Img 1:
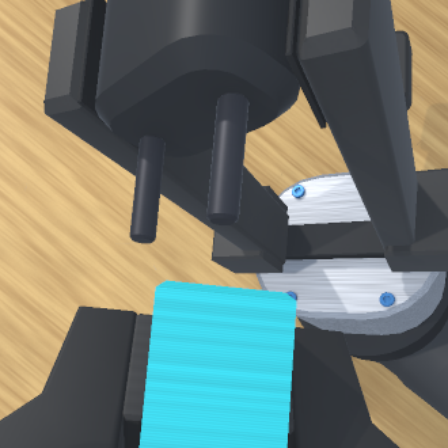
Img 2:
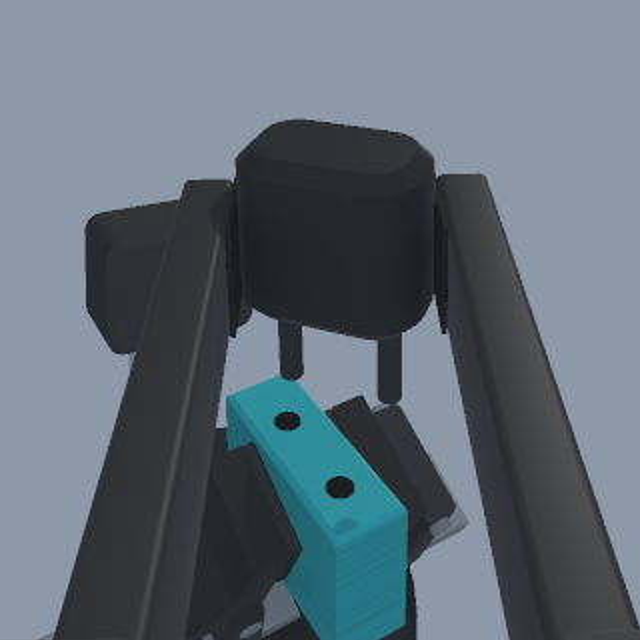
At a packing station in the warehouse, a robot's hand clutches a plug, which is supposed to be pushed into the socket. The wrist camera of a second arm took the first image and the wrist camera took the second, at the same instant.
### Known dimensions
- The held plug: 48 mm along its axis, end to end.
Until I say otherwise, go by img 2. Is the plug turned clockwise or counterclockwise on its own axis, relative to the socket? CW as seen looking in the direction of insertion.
counterclockwise
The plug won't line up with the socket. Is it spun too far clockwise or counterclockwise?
It's spun 37° too far counterclockwise.
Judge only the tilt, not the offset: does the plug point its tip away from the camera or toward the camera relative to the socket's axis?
toward
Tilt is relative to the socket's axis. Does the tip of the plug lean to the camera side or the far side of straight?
It leans to the camera side, by 2°.
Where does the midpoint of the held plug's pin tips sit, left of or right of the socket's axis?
right
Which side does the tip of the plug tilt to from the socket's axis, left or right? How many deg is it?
1° right
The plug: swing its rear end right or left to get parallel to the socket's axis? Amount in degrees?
1° right
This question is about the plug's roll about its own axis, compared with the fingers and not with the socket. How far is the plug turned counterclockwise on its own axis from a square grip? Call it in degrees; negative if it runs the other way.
-22
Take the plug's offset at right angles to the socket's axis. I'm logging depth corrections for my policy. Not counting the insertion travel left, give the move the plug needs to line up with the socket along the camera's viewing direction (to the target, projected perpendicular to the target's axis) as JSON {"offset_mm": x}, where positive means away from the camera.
{"offset_mm": -3.0}
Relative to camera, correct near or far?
Near
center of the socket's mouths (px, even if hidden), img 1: (210, 315)
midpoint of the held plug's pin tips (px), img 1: (178, 232)
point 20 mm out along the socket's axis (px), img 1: (221, 186)
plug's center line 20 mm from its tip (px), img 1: (190, 105)
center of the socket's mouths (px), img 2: (312, 452)
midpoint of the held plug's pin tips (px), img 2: (339, 386)
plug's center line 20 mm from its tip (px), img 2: (337, 290)
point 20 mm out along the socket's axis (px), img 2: (311, 361)
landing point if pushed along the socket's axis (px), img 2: (339, 440)
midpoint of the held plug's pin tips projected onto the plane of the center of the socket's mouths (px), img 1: (170, 311)
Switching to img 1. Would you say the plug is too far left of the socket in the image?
Yes
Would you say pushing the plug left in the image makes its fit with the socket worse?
Yes
